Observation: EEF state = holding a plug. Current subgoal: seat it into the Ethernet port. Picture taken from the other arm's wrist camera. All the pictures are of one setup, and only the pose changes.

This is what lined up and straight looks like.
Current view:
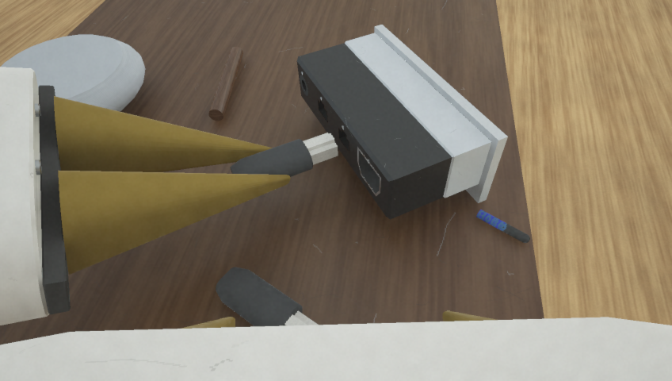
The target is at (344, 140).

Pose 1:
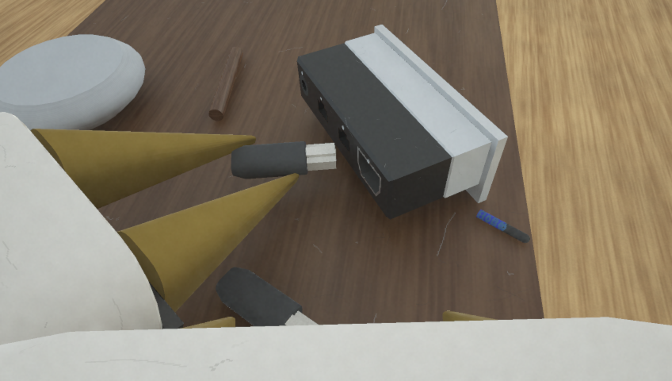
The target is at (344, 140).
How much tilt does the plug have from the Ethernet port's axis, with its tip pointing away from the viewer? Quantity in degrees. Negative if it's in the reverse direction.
-15
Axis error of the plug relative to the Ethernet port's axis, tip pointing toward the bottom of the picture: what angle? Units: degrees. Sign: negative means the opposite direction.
16

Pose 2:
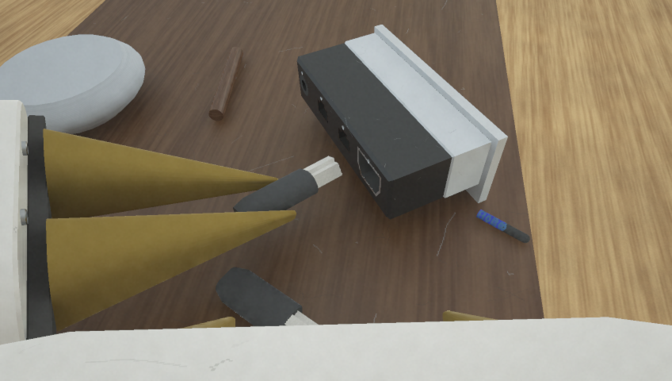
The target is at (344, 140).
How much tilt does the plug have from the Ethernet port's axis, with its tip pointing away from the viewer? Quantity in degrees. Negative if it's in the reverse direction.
7
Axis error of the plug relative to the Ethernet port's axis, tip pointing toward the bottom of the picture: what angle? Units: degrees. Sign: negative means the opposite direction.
-7
